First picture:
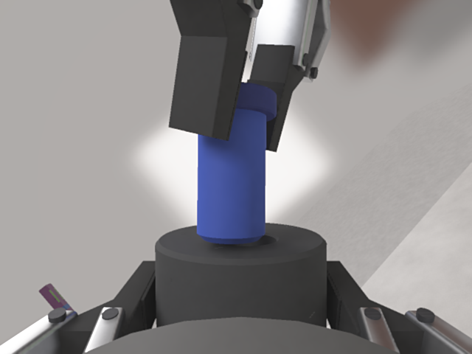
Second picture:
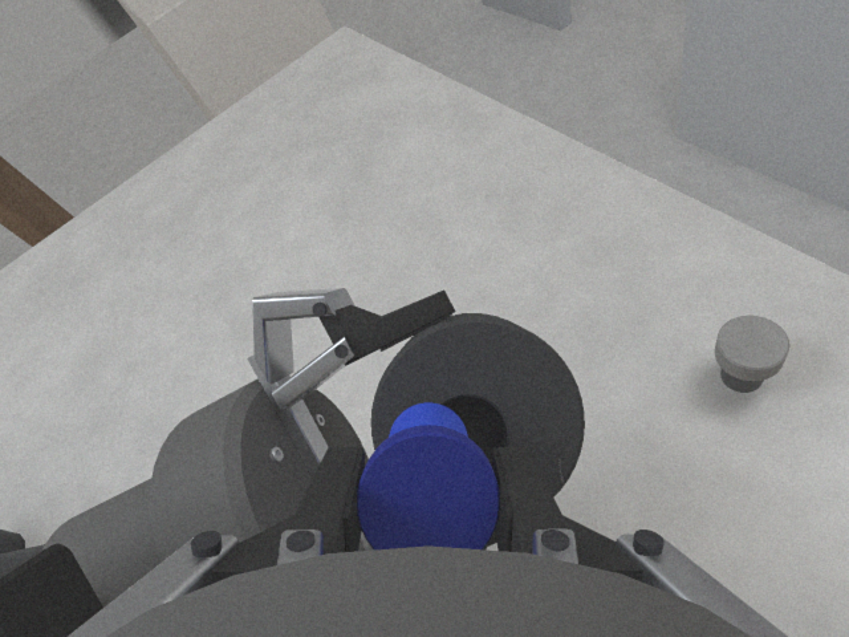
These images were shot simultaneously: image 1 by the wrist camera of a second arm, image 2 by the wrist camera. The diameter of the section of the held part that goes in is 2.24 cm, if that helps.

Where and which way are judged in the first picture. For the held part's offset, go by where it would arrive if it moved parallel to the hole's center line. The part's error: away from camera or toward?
Toward the camera.
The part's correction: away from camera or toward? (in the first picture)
Away from the camera.
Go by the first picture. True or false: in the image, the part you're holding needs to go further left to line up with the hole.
False
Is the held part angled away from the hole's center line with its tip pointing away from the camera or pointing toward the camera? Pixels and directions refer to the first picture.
toward
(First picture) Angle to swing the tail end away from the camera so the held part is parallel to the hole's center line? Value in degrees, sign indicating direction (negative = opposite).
-2
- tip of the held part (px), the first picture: (231, 238)
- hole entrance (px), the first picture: (245, 237)
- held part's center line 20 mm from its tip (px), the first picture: (231, 177)
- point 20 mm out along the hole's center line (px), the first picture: (244, 182)
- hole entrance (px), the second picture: (467, 436)
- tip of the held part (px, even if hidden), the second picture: (428, 440)
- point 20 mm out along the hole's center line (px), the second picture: (470, 457)
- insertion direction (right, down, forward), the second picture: [0.03, -0.06, 1.00]
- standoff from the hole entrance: 2.2 mm
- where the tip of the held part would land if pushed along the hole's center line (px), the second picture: (428, 437)
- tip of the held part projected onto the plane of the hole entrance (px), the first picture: (231, 245)
